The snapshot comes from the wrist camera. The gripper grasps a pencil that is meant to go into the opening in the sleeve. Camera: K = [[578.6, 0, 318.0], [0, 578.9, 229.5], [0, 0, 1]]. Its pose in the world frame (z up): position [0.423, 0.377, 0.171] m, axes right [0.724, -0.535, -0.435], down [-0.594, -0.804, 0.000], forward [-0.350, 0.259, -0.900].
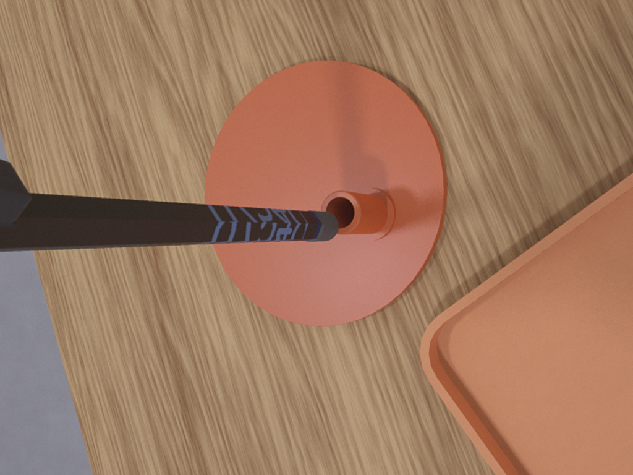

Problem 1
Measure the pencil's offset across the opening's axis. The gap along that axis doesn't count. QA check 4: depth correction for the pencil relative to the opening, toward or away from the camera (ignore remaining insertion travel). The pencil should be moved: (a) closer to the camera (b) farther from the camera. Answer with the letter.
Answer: a
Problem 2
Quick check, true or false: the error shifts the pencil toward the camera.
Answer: False
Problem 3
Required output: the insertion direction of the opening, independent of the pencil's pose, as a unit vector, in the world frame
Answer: [0.00, 0.00, -1.00]
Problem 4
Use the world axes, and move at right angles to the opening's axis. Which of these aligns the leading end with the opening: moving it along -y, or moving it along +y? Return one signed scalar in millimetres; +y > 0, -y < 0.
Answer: +0.6
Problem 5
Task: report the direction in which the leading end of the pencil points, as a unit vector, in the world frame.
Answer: [0.00, 0.00, -1.00]
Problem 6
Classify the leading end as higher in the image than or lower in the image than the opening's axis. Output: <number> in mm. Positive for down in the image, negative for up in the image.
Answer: +3.9
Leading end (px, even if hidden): (326, 226)
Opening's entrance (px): (339, 212)
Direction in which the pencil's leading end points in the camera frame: [0.44, 0.00, 0.90]
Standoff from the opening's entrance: 0.1 mm
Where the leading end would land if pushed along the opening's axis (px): (326, 226)
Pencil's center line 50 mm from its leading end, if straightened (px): (217, 224)
